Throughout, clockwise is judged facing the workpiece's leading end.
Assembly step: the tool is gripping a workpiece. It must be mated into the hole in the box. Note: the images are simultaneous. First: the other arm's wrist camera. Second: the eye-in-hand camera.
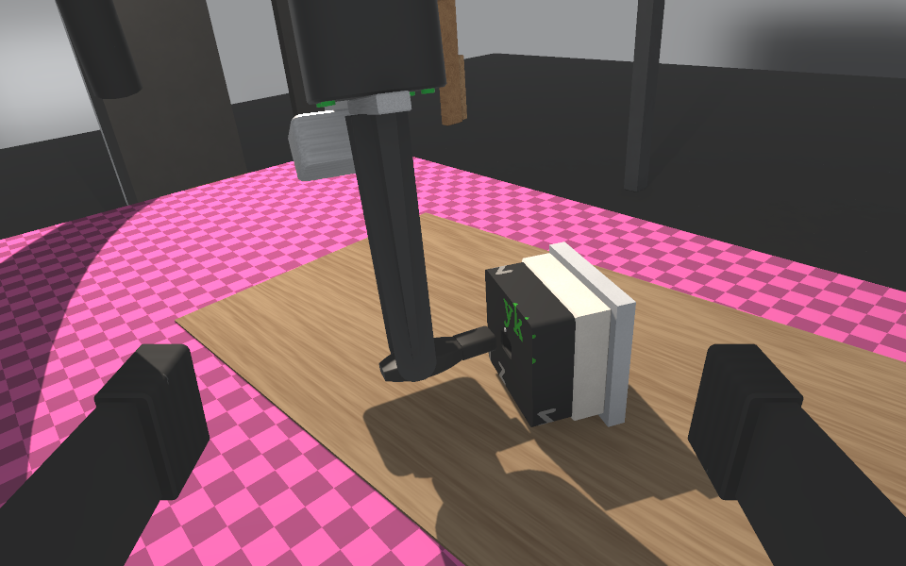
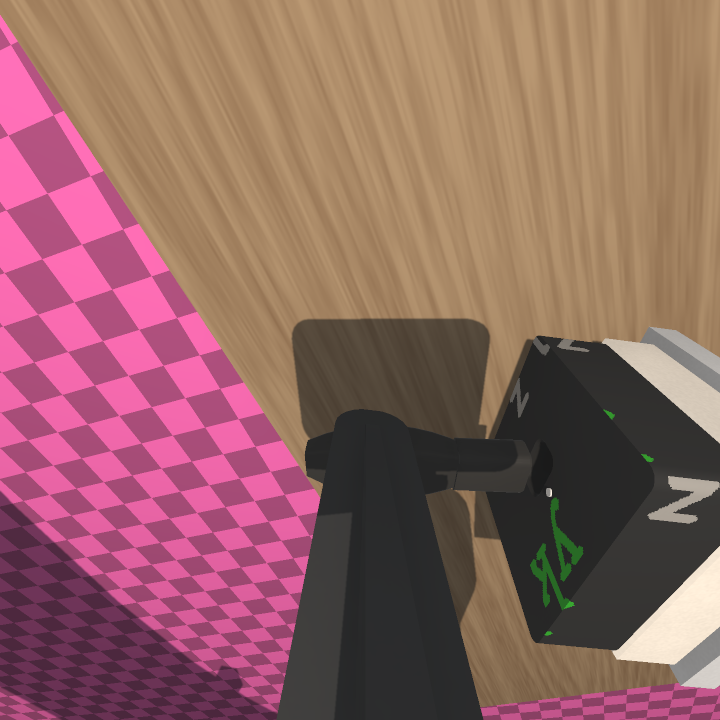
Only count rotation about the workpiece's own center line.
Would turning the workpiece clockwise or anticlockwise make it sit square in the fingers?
clockwise
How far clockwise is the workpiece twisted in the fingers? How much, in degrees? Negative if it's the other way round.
-12
